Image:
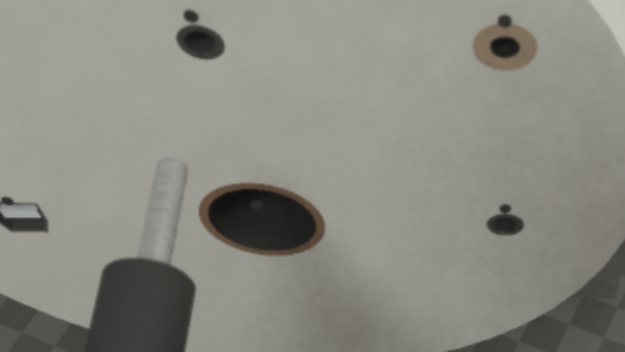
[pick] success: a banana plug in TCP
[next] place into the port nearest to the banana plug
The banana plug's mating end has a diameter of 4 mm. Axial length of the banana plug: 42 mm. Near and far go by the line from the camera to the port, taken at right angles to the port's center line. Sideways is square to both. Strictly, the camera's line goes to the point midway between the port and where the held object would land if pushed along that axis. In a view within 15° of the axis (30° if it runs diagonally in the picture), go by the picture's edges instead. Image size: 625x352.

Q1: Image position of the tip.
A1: [173, 163]

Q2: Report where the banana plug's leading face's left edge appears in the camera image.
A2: [162, 161]

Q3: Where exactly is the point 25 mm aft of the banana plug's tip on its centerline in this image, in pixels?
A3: [139, 333]

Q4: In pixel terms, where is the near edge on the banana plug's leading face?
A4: [174, 157]

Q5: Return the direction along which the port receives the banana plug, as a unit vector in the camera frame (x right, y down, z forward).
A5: [0.01, -0.89, 0.46]

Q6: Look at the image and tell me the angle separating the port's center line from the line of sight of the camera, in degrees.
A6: 48 degrees

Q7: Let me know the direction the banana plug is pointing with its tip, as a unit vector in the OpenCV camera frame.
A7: [0.01, -0.89, 0.46]

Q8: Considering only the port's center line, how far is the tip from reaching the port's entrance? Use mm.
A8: 21.6 mm

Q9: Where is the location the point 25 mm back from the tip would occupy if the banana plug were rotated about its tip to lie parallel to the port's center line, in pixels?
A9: [139, 333]

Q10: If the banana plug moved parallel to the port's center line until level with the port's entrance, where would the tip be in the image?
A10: [198, 39]

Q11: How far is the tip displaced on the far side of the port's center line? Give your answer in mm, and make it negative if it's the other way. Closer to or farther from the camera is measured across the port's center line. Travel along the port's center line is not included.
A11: -0.6

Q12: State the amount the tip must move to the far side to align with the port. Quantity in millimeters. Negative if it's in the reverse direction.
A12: 0.6

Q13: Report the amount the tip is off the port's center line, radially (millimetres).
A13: 0.6 mm
